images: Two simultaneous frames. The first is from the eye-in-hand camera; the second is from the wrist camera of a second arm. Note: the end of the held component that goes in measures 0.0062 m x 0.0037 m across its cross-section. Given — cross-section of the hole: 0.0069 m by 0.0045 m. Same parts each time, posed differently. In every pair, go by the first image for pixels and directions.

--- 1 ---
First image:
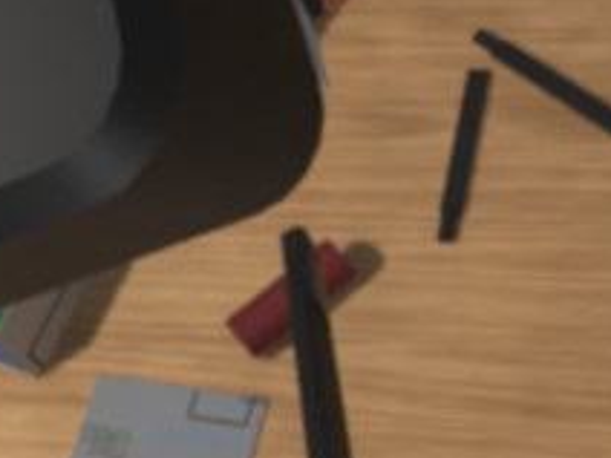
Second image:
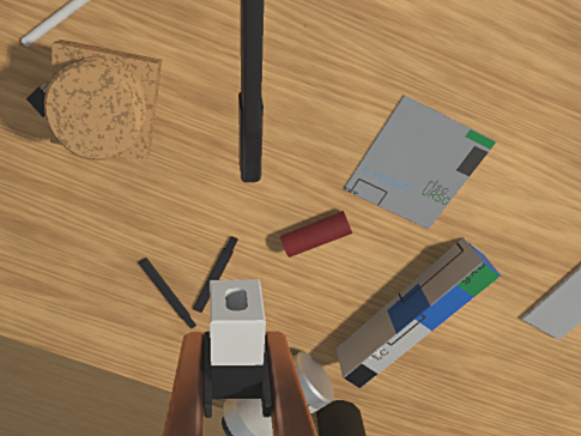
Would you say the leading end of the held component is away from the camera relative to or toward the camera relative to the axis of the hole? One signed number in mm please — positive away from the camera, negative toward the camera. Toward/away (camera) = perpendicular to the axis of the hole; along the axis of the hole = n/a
+4.4
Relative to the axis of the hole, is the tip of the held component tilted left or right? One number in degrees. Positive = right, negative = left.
+1
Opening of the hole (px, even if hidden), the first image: [277, 75]

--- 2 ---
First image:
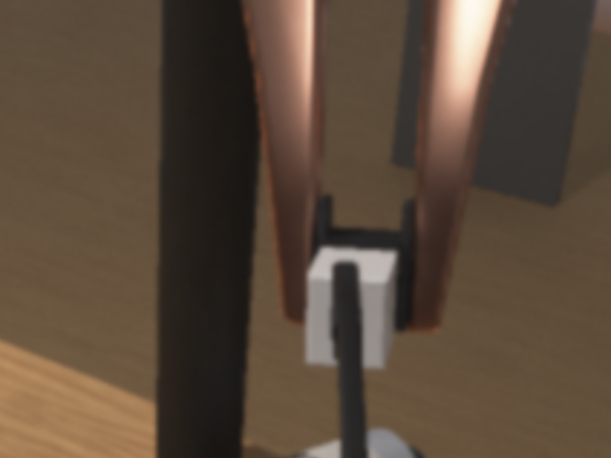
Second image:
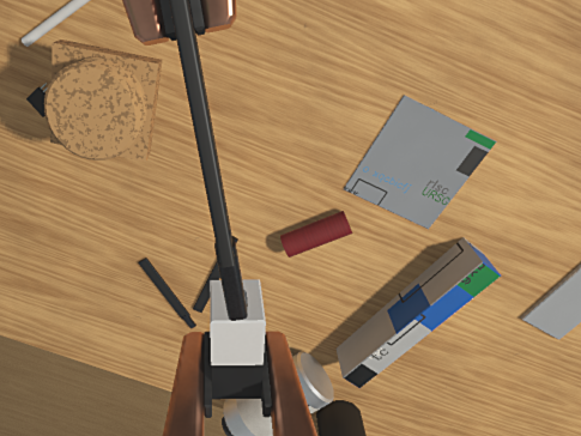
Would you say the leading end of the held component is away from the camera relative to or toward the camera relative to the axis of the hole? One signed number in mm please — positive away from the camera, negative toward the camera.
-7.1
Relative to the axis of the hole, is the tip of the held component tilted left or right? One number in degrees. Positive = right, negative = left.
-13
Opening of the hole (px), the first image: [346, 323]

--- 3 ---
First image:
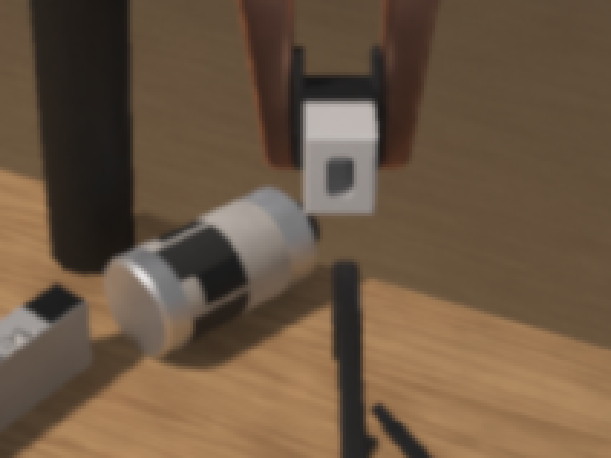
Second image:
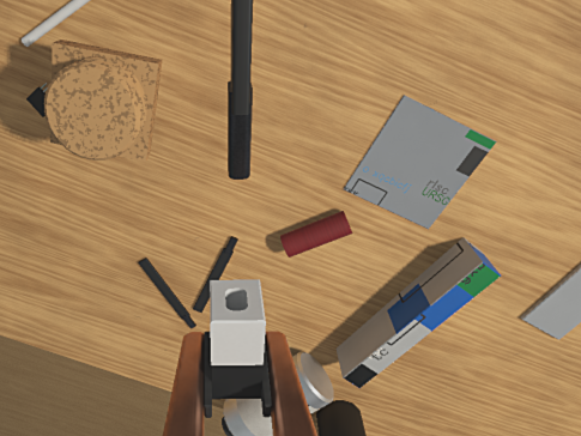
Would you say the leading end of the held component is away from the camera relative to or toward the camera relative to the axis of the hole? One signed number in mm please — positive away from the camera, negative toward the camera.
0.0
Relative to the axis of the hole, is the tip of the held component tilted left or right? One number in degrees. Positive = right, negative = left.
0
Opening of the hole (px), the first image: [340, 177]

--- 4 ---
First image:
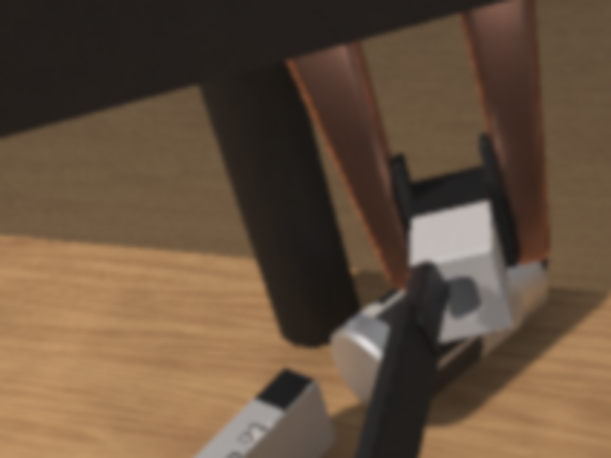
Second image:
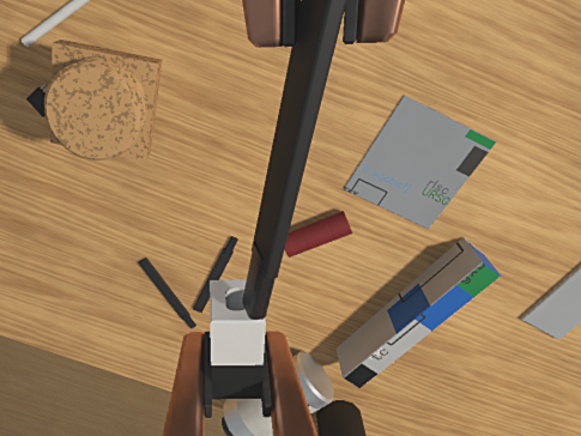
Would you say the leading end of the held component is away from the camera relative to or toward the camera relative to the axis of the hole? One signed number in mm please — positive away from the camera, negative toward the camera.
-4.3
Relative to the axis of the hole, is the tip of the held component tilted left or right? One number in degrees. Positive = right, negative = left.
+7
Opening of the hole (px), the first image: [462, 298]

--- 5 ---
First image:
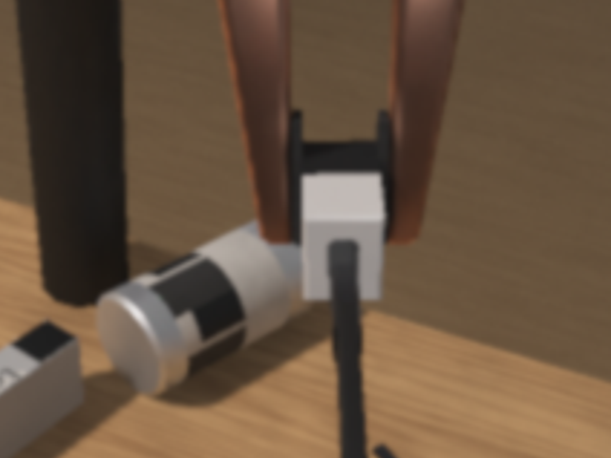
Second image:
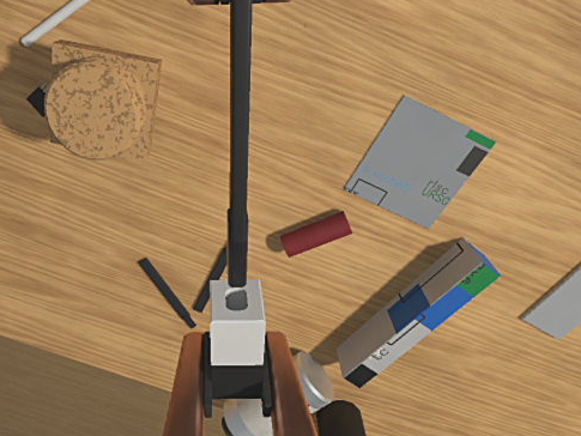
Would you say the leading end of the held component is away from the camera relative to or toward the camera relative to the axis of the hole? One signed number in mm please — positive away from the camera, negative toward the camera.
-0.2
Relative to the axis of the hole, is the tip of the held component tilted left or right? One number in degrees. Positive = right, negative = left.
0
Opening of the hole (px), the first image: [343, 260]

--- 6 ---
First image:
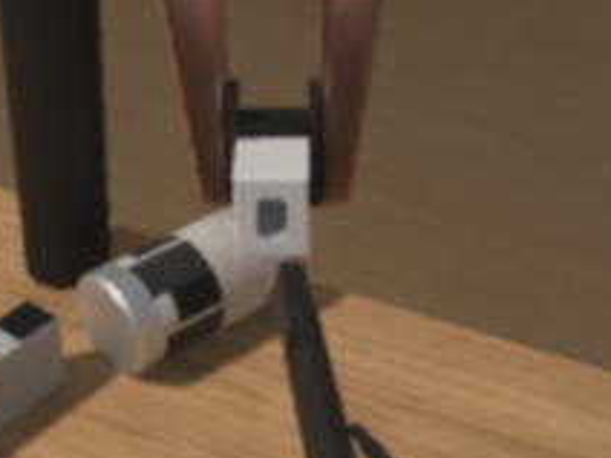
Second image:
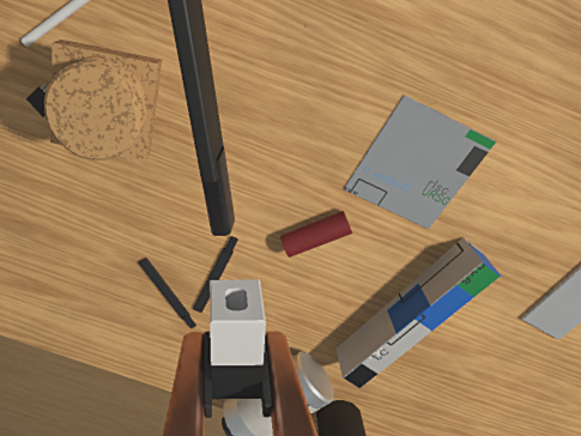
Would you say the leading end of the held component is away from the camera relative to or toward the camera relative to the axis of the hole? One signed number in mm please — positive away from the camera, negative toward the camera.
-1.4
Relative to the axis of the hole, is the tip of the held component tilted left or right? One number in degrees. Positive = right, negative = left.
-8
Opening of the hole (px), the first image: [271, 218]
